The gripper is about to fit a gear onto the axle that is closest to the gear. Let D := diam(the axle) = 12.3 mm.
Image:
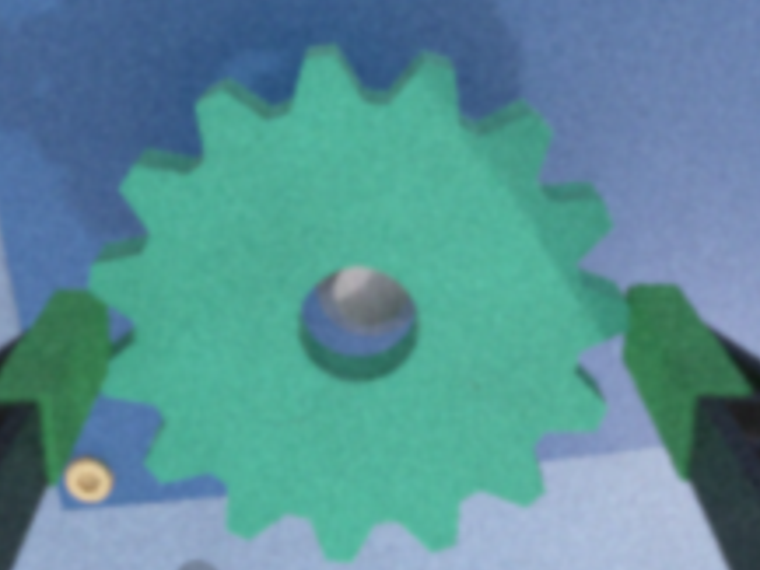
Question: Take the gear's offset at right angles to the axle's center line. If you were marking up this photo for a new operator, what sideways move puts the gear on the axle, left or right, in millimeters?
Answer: Right, 1 mm
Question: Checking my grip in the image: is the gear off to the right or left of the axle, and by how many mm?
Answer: Left, 1 mm
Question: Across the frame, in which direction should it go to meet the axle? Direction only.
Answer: right
